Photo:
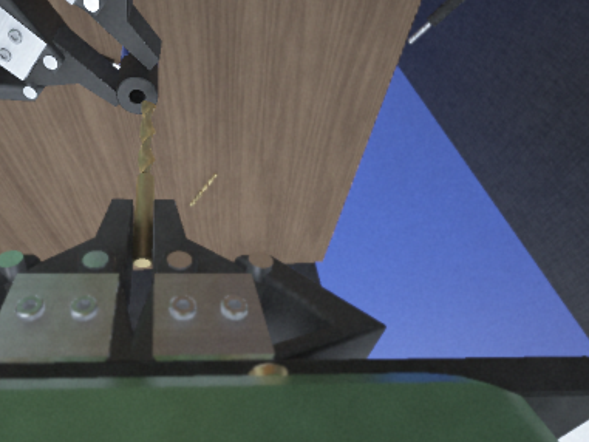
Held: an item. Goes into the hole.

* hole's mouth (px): (137, 97)
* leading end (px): (148, 104)
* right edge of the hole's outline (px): (145, 97)
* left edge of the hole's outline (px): (129, 96)
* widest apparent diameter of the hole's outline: 16 px
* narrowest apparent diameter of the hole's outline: 14 px
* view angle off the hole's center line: 34°
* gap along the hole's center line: 3.9 mm
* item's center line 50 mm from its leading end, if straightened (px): (144, 221)
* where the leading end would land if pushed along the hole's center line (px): (148, 97)
